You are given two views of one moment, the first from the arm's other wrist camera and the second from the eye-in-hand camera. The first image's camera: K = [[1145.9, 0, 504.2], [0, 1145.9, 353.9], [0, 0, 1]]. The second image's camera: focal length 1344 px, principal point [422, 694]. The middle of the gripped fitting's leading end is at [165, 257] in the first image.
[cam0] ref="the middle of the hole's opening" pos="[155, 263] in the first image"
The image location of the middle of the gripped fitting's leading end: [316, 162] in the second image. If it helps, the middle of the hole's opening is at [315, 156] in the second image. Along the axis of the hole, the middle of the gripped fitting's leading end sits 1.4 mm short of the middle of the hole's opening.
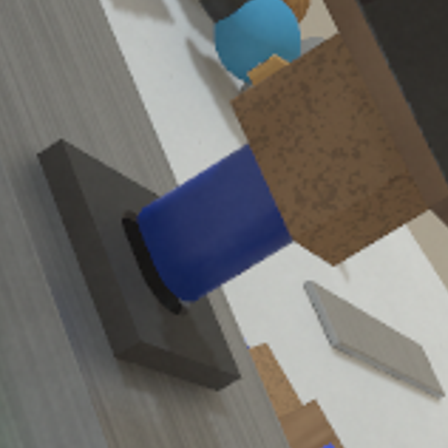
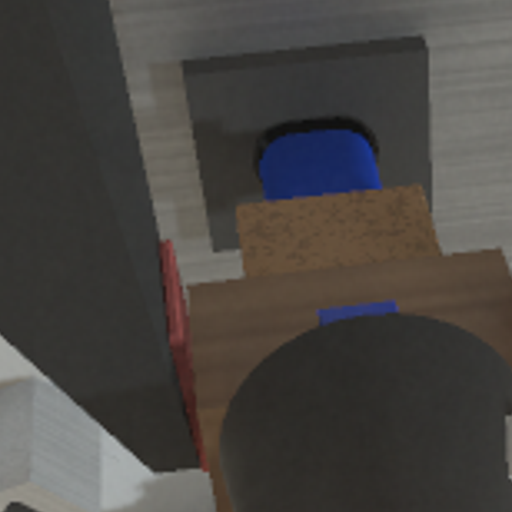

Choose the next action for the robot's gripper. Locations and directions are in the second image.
It's lined up and straight, so slide it straight in.
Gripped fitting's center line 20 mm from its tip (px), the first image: [310, 167]
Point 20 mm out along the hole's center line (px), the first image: [300, 174]
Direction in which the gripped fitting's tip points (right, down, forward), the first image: [-0.86, 0.49, 0.15]
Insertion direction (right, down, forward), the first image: [-0.86, 0.49, 0.15]
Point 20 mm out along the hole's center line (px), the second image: [336, 254]
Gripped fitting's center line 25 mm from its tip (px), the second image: [343, 289]
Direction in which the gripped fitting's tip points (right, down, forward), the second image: [-0.16, -0.76, 0.63]
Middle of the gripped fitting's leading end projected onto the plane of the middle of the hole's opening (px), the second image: [315, 156]
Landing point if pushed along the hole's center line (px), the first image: [155, 263]
